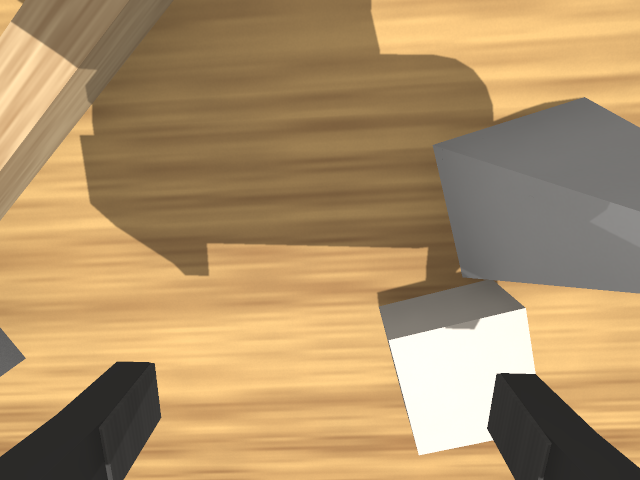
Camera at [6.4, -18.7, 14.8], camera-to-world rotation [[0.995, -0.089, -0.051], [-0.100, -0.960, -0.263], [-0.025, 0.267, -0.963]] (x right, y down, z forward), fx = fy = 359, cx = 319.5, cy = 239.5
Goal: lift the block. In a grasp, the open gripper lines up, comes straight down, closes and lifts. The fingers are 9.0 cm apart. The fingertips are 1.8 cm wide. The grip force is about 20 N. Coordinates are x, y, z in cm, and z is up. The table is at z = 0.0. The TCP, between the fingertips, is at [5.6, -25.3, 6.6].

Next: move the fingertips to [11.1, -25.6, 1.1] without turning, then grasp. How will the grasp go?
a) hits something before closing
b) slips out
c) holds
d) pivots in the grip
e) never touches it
c

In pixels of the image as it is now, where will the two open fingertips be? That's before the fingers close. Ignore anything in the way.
[348, 299] and [568, 305]

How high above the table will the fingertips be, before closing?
1.1 cm

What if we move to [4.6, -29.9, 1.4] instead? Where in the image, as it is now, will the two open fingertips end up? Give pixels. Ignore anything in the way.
[211, 401] and [413, 408]
